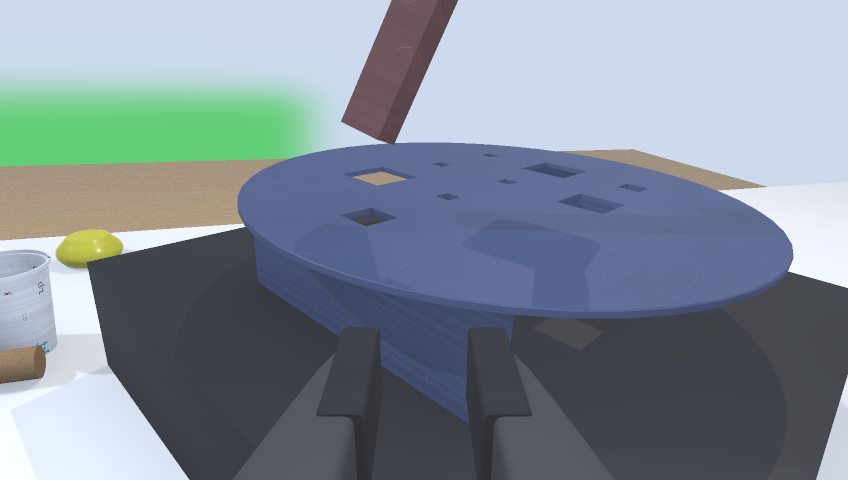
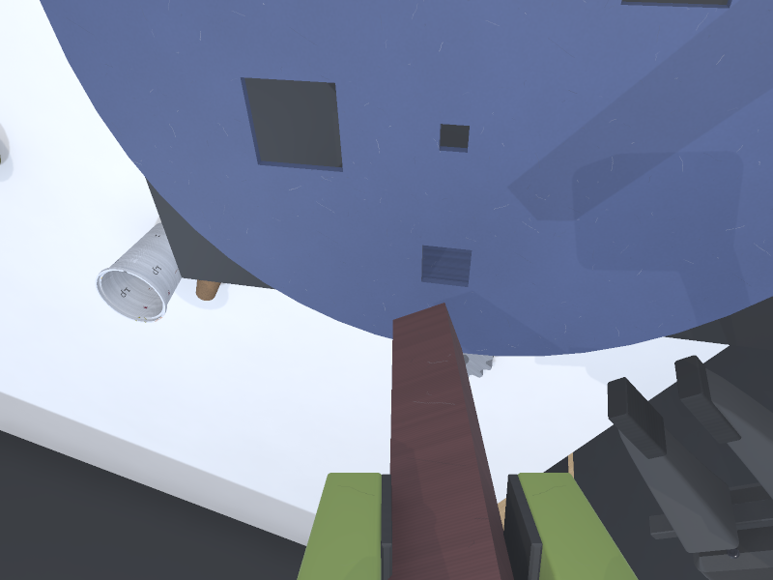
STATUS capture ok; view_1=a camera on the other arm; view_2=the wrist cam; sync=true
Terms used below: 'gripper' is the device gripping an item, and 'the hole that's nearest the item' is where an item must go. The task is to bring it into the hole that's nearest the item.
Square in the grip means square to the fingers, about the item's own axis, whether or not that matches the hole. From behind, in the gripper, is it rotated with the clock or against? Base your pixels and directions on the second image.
against

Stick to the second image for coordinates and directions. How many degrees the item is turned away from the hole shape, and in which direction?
21.8° counterclockwise

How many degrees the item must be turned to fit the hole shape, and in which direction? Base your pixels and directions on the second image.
21.8° clockwise

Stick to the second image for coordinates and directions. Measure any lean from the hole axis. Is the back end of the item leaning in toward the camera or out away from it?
toward

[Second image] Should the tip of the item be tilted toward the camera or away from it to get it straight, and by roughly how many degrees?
Toward the camera, 22.2°

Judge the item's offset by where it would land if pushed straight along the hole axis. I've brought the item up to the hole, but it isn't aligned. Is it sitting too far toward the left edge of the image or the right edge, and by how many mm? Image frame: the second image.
The left edge, 2 mm

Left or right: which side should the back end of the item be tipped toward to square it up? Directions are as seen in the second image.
Left
